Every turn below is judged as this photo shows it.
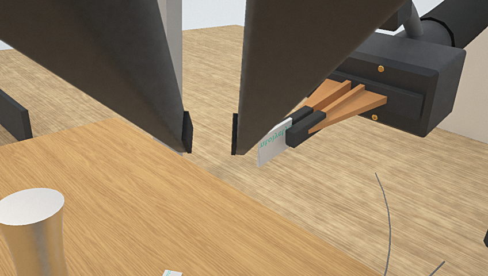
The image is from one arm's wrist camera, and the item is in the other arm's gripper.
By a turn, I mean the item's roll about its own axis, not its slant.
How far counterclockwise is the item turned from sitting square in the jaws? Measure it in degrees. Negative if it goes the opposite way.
-6
